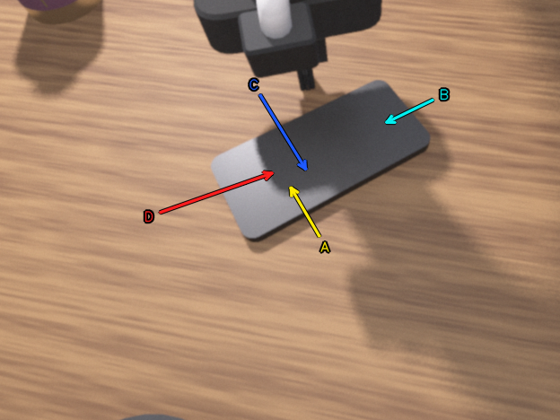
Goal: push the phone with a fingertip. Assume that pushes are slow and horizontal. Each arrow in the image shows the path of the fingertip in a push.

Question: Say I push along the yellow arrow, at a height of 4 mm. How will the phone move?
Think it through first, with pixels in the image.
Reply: The push goes from [319, 236] to [291, 187].
In the image, it goes mostly up.
The center of mass is at [322, 153].
The push's line passes left of the center of mass.
Pushing up, left of the center of mass, turns it clockwise.
Answer: It slides, and turns clockwise by about 20° (seen from above).
